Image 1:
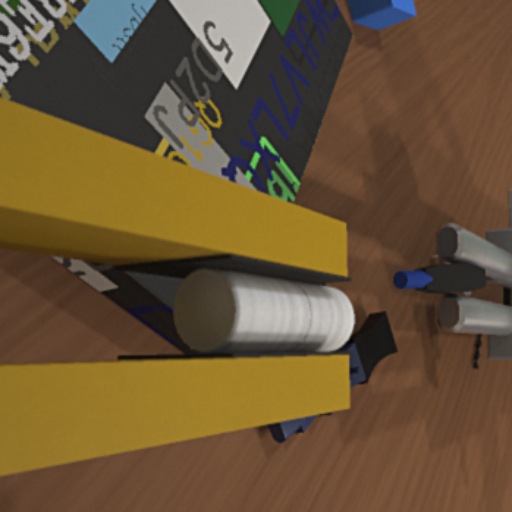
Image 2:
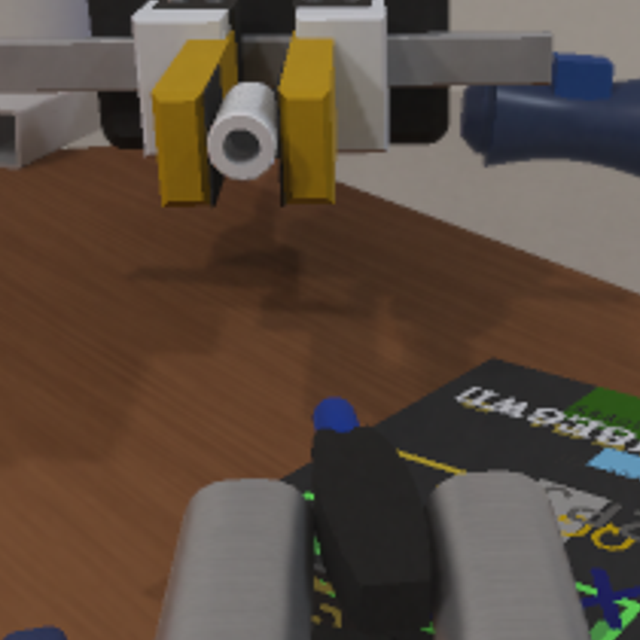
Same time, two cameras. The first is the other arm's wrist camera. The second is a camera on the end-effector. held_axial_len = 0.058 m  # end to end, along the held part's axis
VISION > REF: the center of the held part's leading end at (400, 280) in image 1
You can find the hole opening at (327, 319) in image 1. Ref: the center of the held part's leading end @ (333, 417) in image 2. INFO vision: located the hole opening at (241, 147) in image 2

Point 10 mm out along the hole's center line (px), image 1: (356, 321)
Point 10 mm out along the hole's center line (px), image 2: (237, 161)
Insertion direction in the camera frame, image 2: [-0.06, -0.43, 0.90]
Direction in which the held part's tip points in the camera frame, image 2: [-0.17, -0.32, 0.93]
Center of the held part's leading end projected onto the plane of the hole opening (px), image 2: (337, 257)
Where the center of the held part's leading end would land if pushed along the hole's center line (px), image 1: (240, 243)
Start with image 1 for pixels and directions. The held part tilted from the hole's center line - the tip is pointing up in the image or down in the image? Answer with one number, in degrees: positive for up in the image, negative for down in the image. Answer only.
-7
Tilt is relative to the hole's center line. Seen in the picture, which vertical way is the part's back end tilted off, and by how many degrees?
Up, 7°
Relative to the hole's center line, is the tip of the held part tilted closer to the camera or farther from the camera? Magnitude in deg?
5° farther
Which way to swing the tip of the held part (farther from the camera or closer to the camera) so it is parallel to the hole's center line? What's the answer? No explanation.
Closer
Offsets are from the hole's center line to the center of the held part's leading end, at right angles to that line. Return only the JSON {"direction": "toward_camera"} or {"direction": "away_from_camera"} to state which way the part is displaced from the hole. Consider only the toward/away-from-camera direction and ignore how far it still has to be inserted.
{"direction": "away_from_camera"}
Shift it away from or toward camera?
Toward
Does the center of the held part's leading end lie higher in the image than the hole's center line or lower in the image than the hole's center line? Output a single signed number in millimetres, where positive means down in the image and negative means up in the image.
-11.1
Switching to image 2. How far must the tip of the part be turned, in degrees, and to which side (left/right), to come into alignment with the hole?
6 degrees, right
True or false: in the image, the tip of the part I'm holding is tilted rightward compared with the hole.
False
